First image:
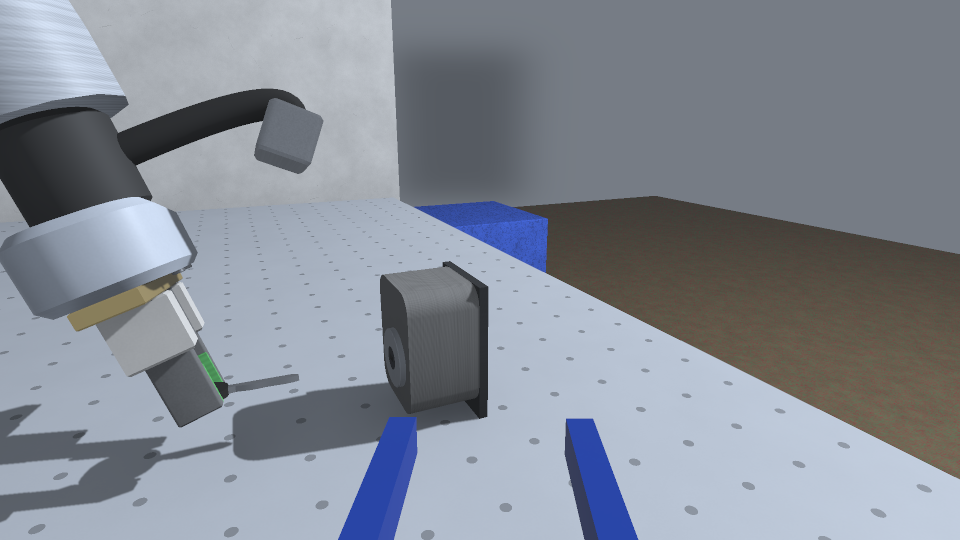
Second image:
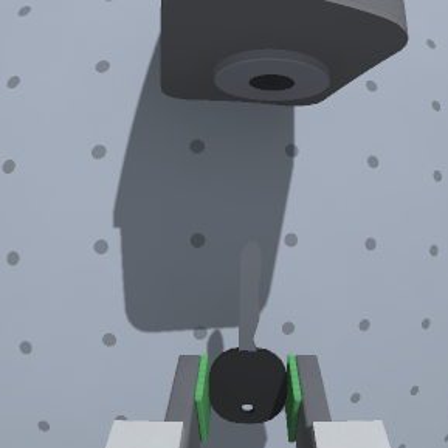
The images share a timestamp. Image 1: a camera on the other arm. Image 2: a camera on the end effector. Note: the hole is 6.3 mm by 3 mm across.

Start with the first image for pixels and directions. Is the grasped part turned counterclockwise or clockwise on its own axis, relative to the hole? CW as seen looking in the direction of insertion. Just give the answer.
counterclockwise
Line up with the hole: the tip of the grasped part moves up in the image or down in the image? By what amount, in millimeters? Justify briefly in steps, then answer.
Tip at [298, 377], hole at [391, 357]
Gap along the axis ≈ 44.7 mm
Pushed straight in, it lands at [389, 359]
Its miss has a component of 1.2 px down in the image
Scale that way ≈ 1.97 px/mm
Offset = 1.2 / 1.97 = 0.6 mm
Answer: up, 0.6 mm
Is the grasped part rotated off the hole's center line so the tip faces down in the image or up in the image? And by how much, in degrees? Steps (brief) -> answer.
Tip at [298, 377]
30 mm back along its center line: [229, 389]
If it were straight, that would be at [229, 390]
The difference has a component of 1.2 px up in the image
At about 2.2 px/mm, that's 1.2 / 2.2 = 0.5 mm
Its tail end leans asin(0.5 / 30) = 1° that way, so its tip points down in the image
Answer: down, 1°
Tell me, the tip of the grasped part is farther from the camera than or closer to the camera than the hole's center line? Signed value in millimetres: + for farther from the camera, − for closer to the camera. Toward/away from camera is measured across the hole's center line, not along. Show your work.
The first image: tip at [298, 377], hole at [391, 357]
The second image: tip at [252, 240], hole at [271, 82]
Let g be the gap along the axis, d the offset away from the first image's camera, and s the offset downward in the first image
s ≈ 0.6 mm
In the first image it looks 44.6 mm out along the axis: 0.98 g + 0.22 d = 44.6
In the second image it looks -4.7 mm across the axis (right is positive): -0.98 d + 0.19 s = -4.7
Solving: g = 44.4 mm, d = 4.9 mm
Answer: 4.9
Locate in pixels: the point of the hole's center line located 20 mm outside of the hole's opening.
[351, 365]
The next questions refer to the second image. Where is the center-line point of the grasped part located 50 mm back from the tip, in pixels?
[247, 409]
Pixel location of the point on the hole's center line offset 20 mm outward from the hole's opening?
[271, 150]
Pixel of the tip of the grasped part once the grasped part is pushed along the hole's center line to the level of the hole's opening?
[254, 84]
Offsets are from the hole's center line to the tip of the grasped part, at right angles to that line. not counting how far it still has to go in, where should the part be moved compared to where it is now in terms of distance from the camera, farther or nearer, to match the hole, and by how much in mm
nearer, 1.7 mm
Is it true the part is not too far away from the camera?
No
